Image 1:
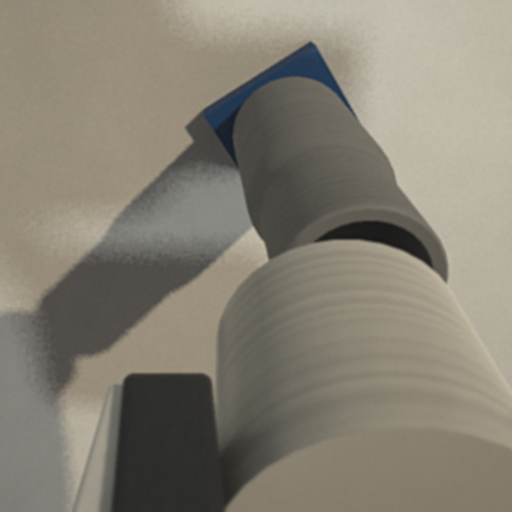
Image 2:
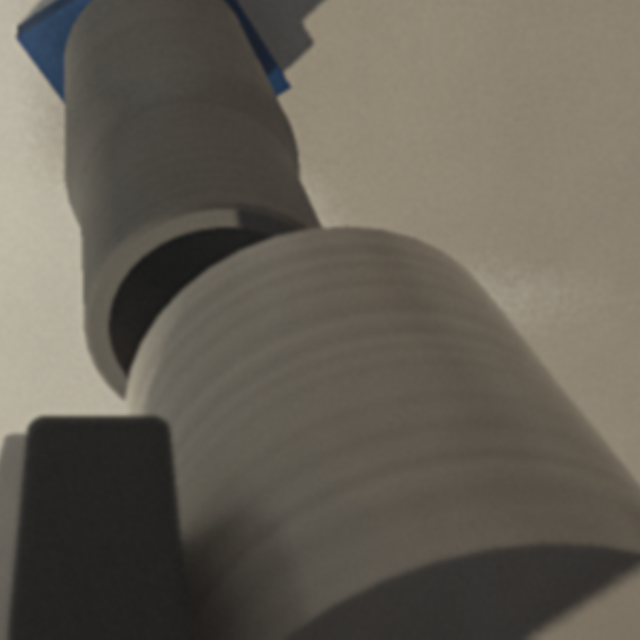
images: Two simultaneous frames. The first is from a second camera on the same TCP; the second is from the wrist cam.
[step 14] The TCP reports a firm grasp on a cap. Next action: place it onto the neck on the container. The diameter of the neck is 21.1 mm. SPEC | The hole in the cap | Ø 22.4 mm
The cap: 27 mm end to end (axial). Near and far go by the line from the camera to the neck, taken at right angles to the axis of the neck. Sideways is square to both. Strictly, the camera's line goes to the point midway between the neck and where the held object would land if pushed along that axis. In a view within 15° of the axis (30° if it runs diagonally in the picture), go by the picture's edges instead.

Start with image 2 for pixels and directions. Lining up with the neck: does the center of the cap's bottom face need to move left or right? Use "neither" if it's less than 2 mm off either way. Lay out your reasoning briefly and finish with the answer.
Leading end at (317, 394), neck at (218, 323)
Gap along the axis ≈ 11.0 mm
Pushed straight on, it lands at (285, 306)
Its miss has a component of 69.9 px right
Scale that way ≈ 12.81 px/mm
Offset = 69.9 / 12.81 = 5.5 mm
So: left
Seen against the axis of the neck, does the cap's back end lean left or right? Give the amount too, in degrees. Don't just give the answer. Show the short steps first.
Leading end at (317, 394)
10 mm back along its center line: (363, 499)
If it were straight, that would be at (354, 499)
The difference has a component of 9.1 px right
At about 16.89 px/mm, that's 9.1 / 16.89 = 0.5 mm
Its back end leans asin(0.5 / 10) = 3° that way, so its leading end points left
So: right, 3°
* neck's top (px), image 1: (362, 283)
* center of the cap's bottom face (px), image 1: (337, 346)
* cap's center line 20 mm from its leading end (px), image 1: (375, 495)
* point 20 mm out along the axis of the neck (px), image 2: (262, 508)
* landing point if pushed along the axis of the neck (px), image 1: (318, 293)
